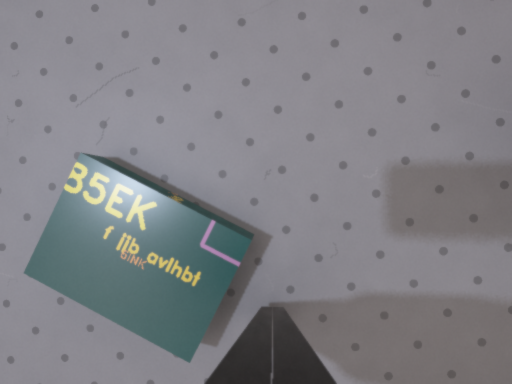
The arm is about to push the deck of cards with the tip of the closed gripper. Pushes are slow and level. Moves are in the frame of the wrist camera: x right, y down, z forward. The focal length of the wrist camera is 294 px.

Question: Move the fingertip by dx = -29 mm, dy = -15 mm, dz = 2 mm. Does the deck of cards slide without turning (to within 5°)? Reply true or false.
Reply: true
